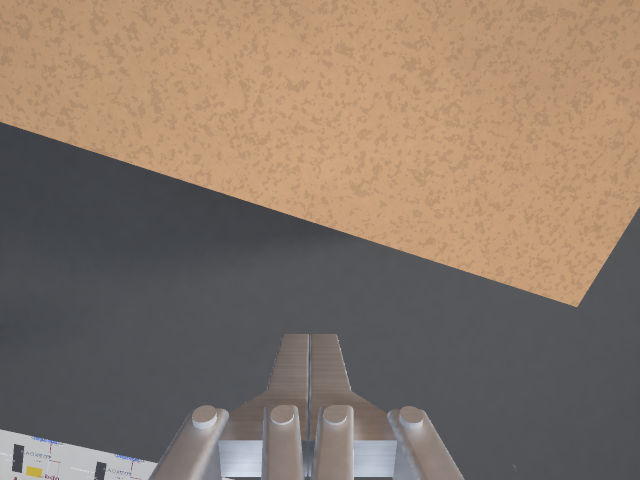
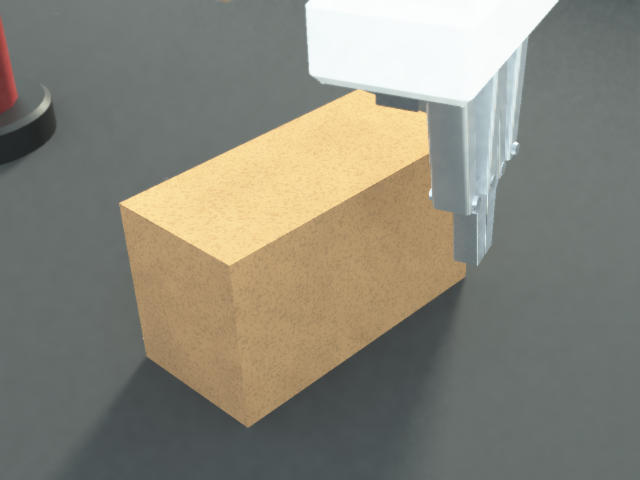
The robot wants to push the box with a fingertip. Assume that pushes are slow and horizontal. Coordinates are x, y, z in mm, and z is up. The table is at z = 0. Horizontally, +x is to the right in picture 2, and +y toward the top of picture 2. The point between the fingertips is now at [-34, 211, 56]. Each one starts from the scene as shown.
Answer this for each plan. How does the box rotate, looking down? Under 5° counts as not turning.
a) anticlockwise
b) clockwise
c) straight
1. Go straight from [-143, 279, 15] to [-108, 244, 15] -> a
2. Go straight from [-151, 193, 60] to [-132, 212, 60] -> c
